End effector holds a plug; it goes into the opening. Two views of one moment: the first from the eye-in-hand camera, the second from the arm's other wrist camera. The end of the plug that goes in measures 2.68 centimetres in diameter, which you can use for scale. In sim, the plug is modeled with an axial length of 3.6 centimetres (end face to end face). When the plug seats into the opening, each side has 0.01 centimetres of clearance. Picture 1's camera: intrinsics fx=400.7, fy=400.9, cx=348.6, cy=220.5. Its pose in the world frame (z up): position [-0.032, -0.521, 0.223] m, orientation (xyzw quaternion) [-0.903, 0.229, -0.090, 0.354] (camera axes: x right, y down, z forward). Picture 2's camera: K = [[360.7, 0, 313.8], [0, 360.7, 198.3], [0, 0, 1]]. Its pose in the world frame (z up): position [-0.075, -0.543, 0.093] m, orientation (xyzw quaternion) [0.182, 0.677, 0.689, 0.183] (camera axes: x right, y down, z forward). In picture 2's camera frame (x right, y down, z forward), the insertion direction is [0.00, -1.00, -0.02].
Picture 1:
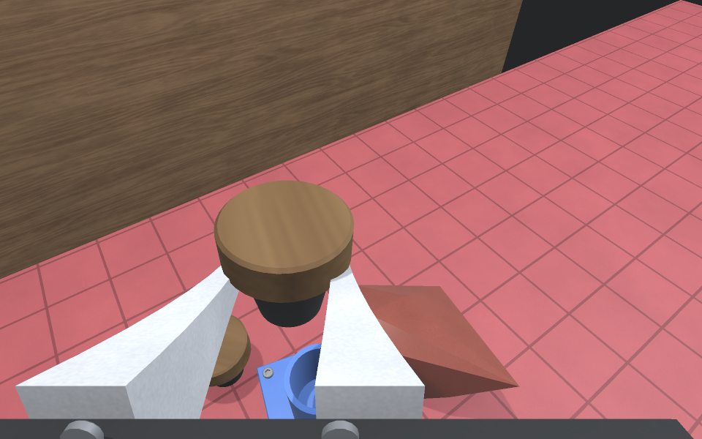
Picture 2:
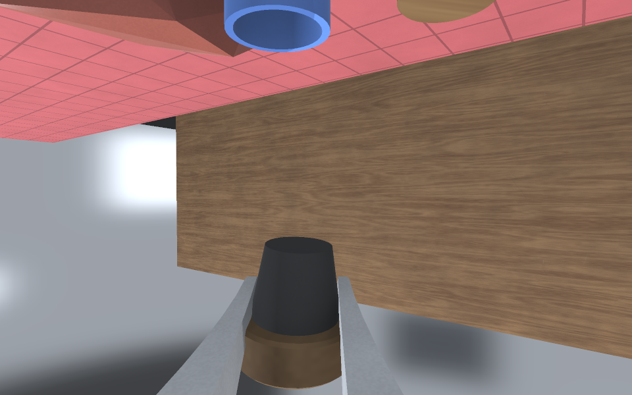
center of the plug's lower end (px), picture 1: (290, 300)
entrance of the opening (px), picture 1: (319, 376)
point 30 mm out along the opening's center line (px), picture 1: (315, 347)
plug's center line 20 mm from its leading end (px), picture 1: (287, 258)
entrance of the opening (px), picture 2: (278, 31)
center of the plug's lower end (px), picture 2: (298, 244)
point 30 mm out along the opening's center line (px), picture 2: (278, 130)
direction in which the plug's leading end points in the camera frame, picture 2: [0.05, -0.99, -0.12]
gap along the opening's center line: 65.1 mm
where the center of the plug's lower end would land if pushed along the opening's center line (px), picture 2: (298, 31)
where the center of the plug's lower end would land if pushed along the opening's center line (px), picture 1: (306, 377)

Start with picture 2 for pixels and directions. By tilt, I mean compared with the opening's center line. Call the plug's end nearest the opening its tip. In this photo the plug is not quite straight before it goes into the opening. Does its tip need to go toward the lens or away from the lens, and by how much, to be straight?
Away from the lens, 6°

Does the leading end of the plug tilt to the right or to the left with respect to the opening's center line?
right

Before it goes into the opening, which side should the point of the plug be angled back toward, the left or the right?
It should be angled back toward the left.

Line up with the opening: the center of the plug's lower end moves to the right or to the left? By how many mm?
6.1 mm left

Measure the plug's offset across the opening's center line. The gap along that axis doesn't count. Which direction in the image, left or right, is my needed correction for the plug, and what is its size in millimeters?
Left, 6.1 mm

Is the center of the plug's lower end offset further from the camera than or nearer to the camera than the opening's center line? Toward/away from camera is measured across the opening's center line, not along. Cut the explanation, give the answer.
nearer

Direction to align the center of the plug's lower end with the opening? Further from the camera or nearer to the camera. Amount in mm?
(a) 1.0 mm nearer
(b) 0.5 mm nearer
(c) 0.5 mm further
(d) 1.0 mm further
d

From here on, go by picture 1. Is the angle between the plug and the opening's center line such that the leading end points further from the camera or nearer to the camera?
nearer
